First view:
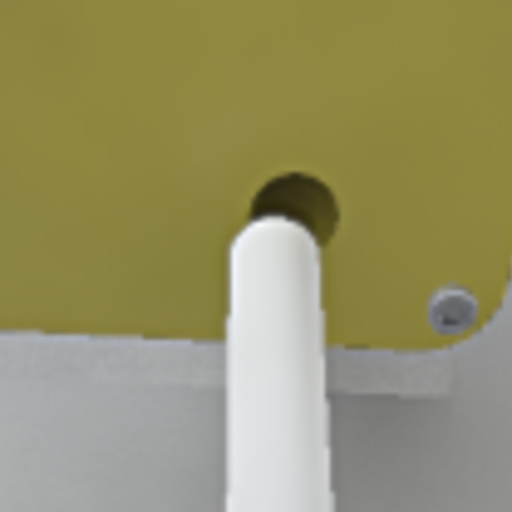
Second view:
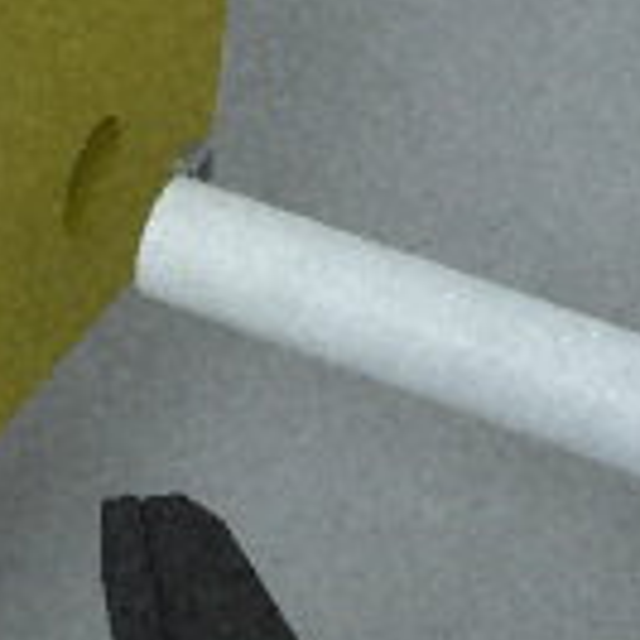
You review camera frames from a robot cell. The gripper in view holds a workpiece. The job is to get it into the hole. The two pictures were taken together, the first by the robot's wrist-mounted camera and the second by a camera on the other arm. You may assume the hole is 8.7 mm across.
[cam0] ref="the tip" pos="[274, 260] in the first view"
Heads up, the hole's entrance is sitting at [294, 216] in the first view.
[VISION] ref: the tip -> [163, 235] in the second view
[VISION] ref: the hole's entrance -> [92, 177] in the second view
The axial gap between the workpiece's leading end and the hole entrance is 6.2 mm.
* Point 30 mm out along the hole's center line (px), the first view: [300, 395]
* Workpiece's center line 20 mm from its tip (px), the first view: [277, 381]
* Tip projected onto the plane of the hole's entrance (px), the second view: [79, 204]
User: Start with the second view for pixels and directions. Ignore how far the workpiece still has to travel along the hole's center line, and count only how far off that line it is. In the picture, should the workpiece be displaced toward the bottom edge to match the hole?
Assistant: No
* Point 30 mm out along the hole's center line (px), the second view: [517, 327]
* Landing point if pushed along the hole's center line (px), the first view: [274, 227]
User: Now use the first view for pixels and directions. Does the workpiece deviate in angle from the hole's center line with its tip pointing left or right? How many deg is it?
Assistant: 0.0°
